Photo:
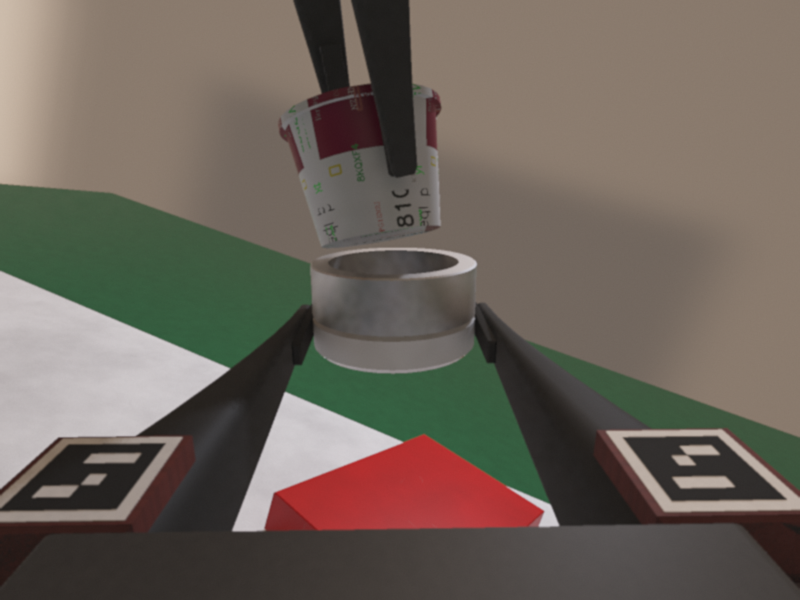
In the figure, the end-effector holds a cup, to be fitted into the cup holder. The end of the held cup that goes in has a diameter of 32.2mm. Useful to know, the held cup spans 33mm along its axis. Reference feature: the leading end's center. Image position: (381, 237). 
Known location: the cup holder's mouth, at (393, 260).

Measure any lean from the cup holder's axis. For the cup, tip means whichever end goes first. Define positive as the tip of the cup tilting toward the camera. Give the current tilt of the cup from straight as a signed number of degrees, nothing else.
13.0

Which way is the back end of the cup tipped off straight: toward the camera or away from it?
The back end is tipped away from the camera.

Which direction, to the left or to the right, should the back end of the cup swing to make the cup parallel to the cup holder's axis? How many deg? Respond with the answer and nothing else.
9.2° right

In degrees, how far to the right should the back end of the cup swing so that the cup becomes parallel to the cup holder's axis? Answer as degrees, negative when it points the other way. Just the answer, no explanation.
9.2

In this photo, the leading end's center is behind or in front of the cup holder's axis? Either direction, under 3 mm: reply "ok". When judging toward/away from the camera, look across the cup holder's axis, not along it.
ok

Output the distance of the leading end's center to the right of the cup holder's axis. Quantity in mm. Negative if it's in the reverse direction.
-3.3

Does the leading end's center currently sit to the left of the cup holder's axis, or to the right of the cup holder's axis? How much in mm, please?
3.3 mm left
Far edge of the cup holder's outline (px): (392, 250)
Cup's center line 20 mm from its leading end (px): (368, 163)
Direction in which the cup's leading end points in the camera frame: [0.17, 0.98, 0.04]
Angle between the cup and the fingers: 21.4°
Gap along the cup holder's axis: 6.6 mm
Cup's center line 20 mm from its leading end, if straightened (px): (380, 160)
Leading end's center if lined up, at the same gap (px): (393, 236)
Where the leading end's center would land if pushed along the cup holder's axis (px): (381, 261)
